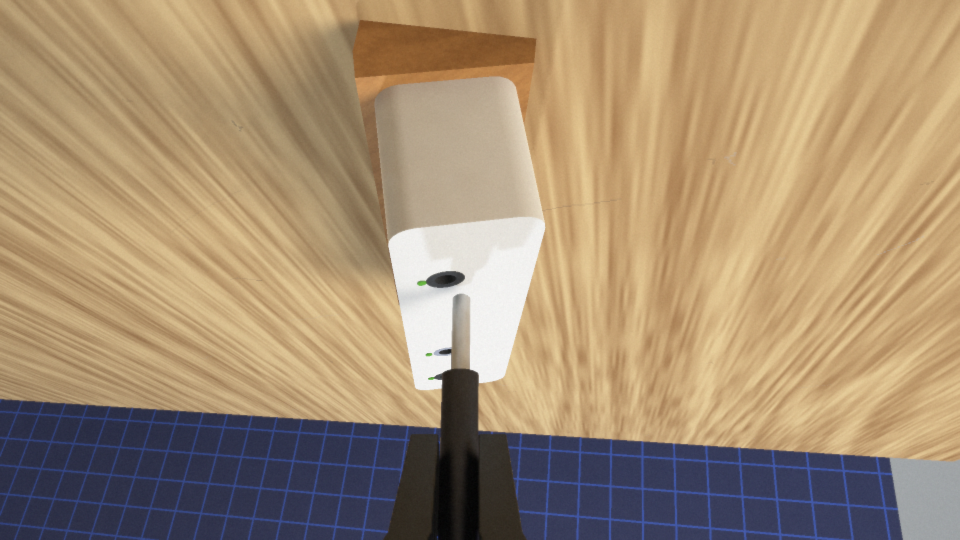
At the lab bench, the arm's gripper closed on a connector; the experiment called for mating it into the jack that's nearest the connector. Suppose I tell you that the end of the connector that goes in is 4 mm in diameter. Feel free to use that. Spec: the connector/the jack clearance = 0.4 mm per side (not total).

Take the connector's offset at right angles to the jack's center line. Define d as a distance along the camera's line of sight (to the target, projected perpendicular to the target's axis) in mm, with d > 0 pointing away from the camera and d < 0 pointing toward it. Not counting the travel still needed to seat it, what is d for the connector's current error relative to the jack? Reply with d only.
4.2
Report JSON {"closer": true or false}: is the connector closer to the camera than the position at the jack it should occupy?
{"closer": false}
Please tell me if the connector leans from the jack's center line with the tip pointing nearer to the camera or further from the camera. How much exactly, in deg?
3° further
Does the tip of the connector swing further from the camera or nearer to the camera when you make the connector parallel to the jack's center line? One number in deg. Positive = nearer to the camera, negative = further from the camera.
+3
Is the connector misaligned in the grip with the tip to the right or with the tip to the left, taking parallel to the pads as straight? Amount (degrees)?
0°
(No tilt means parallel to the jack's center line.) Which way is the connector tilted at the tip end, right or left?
Right
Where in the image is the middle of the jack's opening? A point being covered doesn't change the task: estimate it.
(445, 279)
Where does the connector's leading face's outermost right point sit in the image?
(467, 296)
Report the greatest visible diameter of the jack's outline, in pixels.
22
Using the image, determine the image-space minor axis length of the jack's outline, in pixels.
9
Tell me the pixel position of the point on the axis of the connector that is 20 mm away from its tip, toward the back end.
(460, 383)
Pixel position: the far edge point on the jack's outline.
(446, 283)
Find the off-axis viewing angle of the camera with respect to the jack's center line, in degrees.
66
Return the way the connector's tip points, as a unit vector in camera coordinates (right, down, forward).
[0.00, -0.89, 0.47]
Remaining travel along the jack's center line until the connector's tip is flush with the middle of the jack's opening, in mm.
2.7 mm
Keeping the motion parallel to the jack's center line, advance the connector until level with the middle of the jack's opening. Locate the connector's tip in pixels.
(459, 285)
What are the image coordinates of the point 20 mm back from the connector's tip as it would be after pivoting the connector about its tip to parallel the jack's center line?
(474, 384)
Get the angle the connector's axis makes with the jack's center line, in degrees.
9
